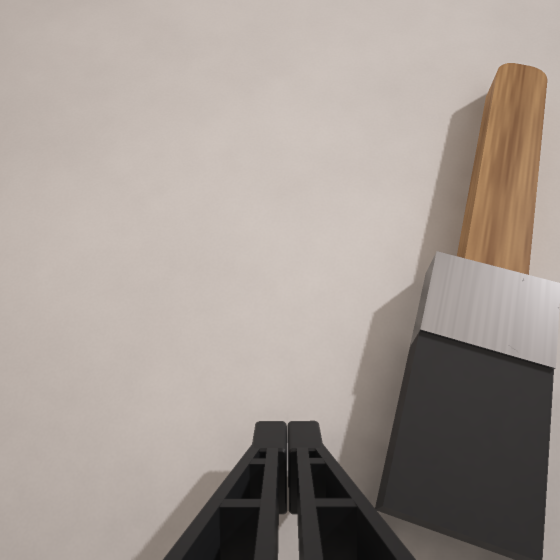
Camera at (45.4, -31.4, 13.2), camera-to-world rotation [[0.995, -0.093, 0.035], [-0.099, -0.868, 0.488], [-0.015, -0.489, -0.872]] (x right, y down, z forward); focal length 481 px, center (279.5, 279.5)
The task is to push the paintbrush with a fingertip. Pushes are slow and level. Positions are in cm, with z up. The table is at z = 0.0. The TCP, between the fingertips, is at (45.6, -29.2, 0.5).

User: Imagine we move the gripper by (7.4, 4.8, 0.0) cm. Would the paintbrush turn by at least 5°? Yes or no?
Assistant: Yes

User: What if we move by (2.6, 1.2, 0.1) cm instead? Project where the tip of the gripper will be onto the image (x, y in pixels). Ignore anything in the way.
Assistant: (381, 390)

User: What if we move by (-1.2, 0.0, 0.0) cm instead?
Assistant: (241, 454)
